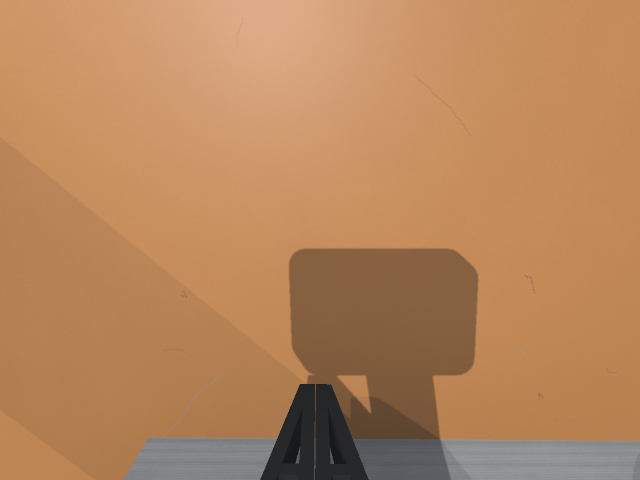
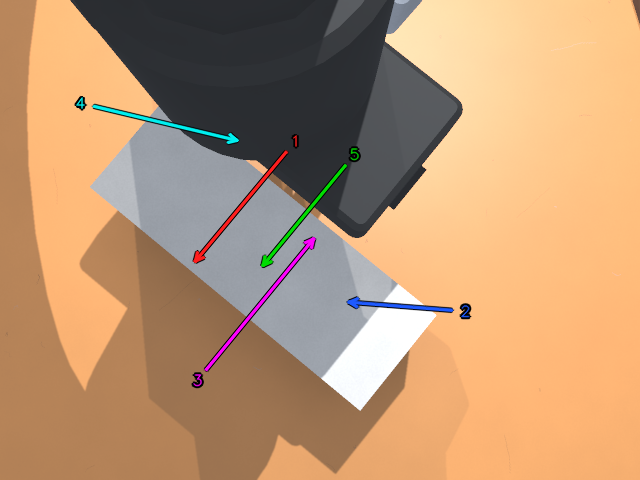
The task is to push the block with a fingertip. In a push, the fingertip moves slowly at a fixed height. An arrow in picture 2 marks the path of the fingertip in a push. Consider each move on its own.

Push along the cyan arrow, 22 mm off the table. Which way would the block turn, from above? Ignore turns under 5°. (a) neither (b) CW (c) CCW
b

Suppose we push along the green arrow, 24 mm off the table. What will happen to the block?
It slides along with almost no turn.
